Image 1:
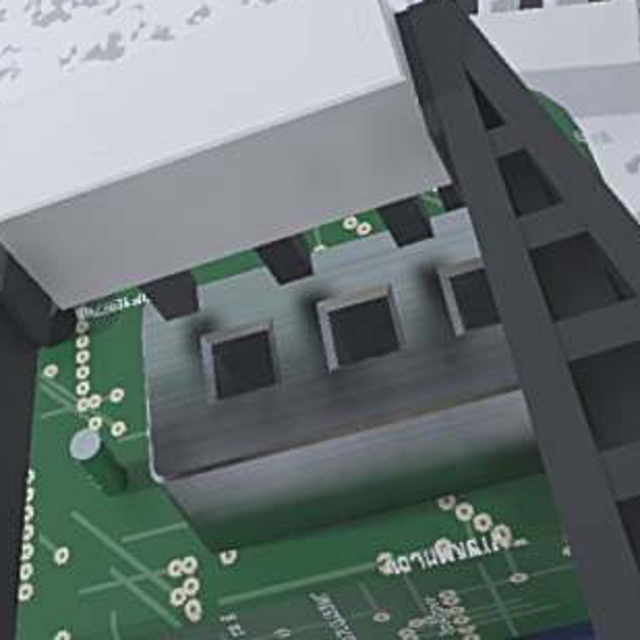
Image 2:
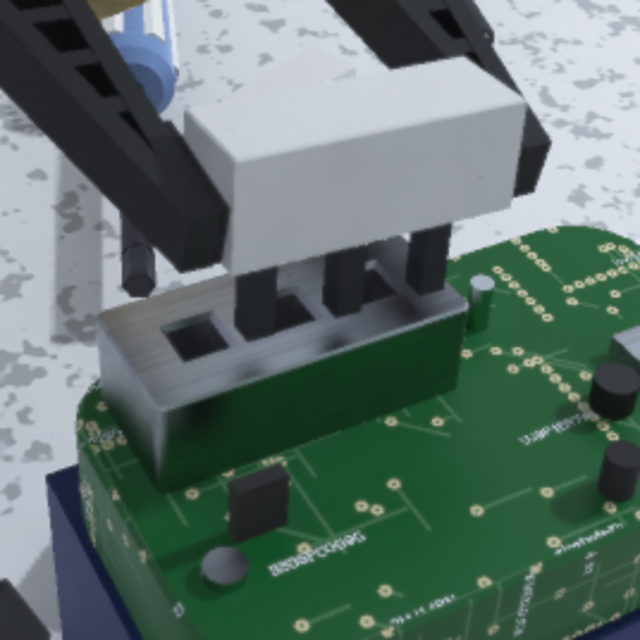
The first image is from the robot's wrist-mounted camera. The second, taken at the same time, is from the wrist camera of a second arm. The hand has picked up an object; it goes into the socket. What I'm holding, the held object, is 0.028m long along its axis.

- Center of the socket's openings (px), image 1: (360, 325)
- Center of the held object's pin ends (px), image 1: (294, 264)
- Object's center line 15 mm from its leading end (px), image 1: (235, 178)
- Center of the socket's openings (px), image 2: (284, 308)
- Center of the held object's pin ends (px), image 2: (341, 307)
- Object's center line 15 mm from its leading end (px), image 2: (350, 202)
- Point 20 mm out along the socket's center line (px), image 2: (289, 178)
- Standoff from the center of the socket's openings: 3.3 mm
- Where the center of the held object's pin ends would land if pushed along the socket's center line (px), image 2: (340, 327)
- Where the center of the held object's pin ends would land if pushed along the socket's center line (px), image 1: (304, 283)
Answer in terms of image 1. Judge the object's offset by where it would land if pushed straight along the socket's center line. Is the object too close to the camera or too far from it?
Too far
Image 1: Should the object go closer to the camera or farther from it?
Closer
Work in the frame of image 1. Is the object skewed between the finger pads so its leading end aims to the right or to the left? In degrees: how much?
1 deg left
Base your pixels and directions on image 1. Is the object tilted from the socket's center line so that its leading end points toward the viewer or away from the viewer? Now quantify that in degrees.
3 deg away
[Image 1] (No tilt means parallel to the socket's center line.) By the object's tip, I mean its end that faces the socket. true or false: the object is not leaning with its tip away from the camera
false
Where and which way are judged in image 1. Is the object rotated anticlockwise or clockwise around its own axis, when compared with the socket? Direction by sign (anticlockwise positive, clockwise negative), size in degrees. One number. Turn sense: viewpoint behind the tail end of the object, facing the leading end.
-1
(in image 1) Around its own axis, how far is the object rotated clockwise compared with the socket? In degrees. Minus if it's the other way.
1
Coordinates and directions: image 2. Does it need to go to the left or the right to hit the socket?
left
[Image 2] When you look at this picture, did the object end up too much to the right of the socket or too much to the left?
right
